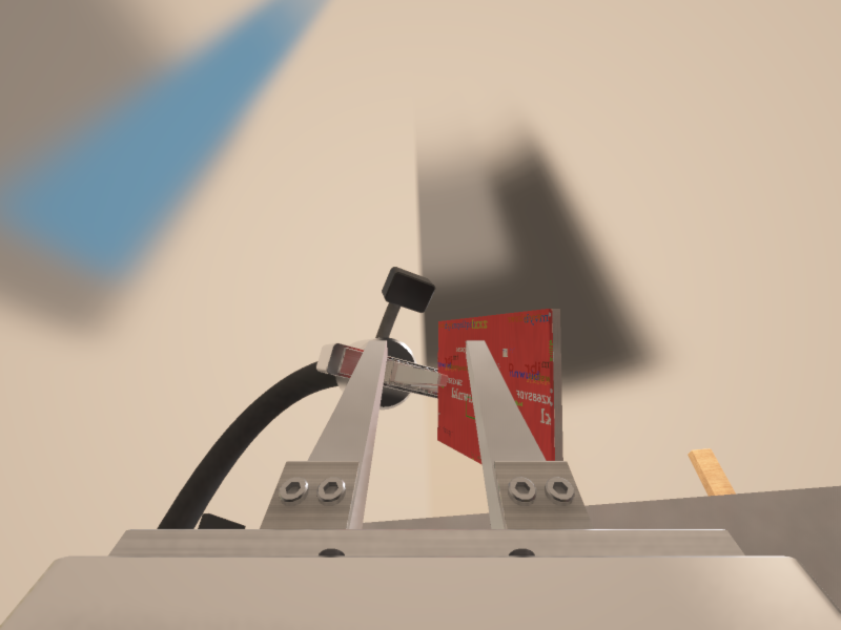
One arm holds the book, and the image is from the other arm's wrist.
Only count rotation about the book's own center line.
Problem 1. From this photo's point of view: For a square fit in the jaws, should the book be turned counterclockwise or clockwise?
clockwise
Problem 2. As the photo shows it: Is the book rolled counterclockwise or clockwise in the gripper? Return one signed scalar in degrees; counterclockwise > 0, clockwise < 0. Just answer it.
14.4
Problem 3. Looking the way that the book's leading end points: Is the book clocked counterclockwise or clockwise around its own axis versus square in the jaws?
clockwise
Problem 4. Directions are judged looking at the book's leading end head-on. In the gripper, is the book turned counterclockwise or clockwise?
counterclockwise
